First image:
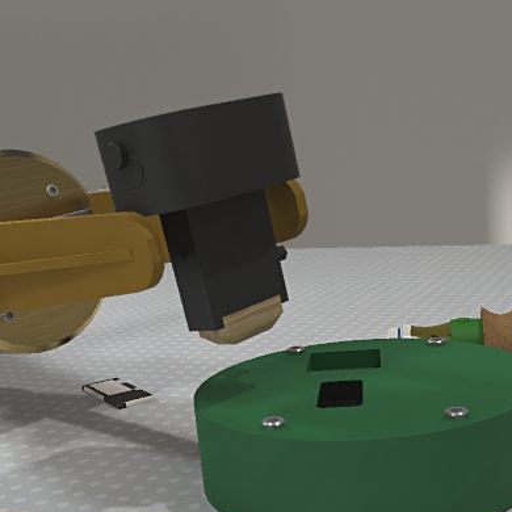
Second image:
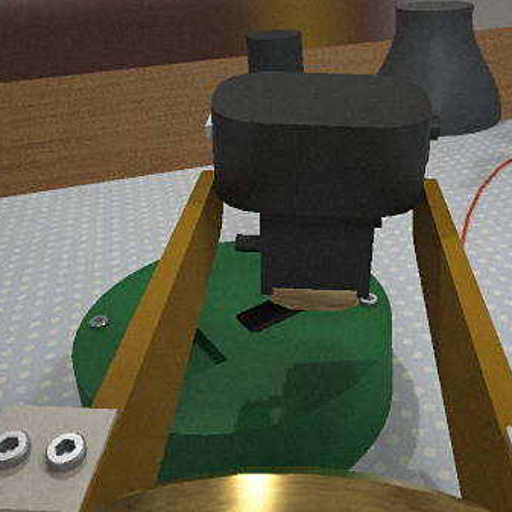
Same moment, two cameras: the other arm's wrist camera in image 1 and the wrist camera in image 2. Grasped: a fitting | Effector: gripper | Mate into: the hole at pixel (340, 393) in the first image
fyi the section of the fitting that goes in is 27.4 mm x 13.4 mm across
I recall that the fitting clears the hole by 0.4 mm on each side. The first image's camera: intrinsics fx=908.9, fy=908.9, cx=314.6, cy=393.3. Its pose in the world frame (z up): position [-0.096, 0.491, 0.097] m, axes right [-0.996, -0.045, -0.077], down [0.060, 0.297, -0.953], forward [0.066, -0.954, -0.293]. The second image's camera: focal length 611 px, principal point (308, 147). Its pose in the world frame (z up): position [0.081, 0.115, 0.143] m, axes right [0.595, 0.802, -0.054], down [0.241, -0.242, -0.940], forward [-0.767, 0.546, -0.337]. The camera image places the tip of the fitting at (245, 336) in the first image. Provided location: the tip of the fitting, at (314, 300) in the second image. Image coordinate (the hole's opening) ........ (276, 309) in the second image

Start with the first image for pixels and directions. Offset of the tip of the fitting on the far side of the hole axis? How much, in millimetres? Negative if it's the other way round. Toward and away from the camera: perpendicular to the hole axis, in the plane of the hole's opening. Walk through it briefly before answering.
The first image: leading end at (245, 336), hole at (340, 393)
The second image: leading end at (314, 300), hole at (276, 309)
Let g be the gap along the axis, d the offset away from the first image's camera, and s the offset to the right in the first image
s ≈ -28.7 mm
In the first image it looks 20.3 mm out along the axis: 0.96 g + 0.29 d + 0.02 s = 20.3
In the second image it looks 12.4 mm across the axis (right is positive): -0.81 d - 0.59 s = 12.4
Solving: g = 20.1 mm, d = 5.6 mm
Answer: 5.6

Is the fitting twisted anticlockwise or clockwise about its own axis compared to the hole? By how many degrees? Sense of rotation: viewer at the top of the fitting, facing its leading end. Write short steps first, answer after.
Across its leading end, its midline runs from (225, 344) to (264, 327)
Matched to the hole, that would run from (241, 343) to (248, 329)
So it's rolled about 38° clockwise
Answer: 38° clockwise

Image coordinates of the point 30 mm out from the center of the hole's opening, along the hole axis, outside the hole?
(334, 301)

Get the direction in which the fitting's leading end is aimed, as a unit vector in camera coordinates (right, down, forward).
[0.21, 0.94, 0.28]

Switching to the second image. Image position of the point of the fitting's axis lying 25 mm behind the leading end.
(316, 235)

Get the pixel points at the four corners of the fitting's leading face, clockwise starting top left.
(287, 291), (342, 293), (342, 311), (285, 308)

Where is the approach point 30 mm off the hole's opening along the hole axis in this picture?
(270, 237)

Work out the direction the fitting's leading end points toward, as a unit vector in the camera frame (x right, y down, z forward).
[-0.02, 0.90, 0.44]

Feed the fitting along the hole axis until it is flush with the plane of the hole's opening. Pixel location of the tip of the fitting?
(317, 352)

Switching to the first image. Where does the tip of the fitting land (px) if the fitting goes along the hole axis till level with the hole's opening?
(251, 396)
